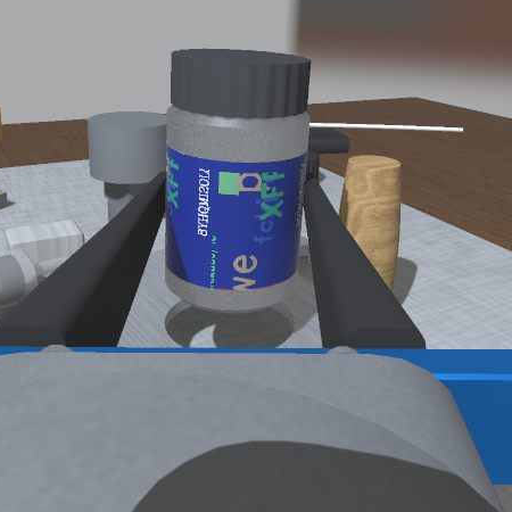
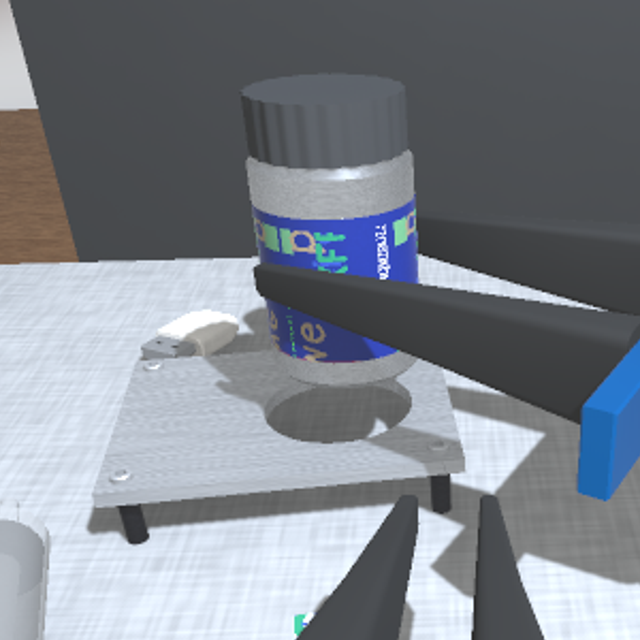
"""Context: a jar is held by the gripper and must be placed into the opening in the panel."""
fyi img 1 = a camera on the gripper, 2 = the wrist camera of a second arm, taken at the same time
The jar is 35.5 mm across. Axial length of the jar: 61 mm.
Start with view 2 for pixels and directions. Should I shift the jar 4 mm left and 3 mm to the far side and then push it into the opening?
Yes. It's already straight, so go ahead.

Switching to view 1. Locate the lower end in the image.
[230, 283]

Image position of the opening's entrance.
[230, 319]

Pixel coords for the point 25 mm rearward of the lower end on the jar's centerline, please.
[235, 196]

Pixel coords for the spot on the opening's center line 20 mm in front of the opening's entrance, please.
[231, 255]

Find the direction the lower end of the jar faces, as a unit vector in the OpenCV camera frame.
[-0.06, 0.96, 0.29]

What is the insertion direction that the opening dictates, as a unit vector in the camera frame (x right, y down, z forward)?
[-0.04, 0.96, 0.29]

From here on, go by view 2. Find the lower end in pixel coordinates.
[348, 359]

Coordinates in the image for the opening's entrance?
[338, 405]

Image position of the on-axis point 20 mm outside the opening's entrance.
[329, 331]

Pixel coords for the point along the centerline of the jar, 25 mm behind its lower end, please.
[339, 258]

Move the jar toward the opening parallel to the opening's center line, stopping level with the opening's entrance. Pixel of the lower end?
[354, 408]

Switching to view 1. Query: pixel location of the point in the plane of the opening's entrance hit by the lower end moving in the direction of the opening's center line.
[229, 328]
